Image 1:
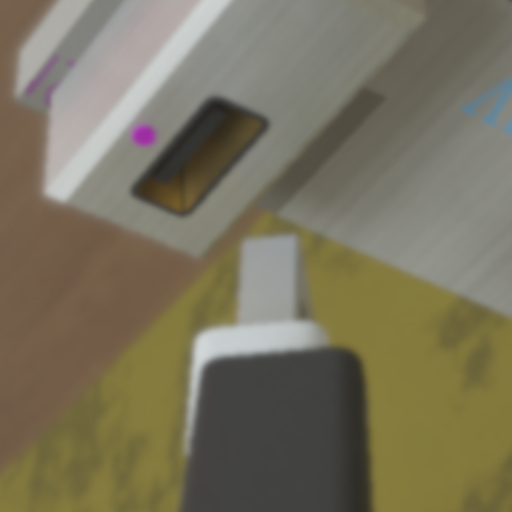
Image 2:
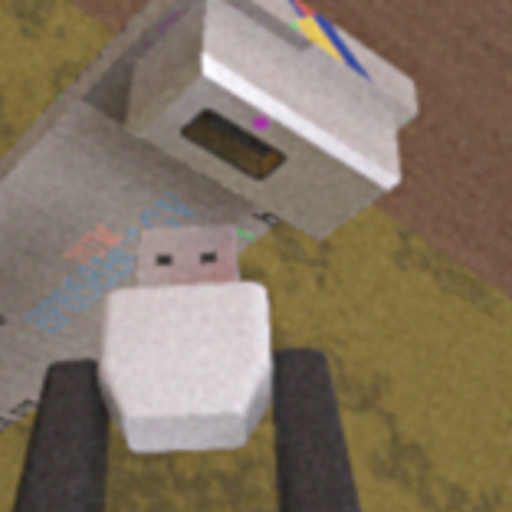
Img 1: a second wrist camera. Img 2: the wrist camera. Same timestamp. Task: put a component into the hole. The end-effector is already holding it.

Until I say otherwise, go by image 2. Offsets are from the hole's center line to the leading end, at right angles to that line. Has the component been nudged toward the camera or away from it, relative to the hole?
Away from it
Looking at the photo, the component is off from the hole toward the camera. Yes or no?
No
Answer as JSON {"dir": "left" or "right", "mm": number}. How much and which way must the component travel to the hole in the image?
{"dir": "right", "mm": 4.9}
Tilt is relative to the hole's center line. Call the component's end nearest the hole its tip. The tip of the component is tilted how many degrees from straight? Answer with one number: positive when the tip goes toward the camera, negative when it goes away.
-4°
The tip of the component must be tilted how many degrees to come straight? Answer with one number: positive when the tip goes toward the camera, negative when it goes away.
+4°
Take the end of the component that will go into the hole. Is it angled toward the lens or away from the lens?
Away from the lens
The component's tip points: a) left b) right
a
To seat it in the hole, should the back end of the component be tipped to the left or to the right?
left
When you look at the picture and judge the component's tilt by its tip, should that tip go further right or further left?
The tip should go further right.
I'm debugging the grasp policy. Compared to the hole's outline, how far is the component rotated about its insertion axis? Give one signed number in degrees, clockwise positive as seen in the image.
-43°
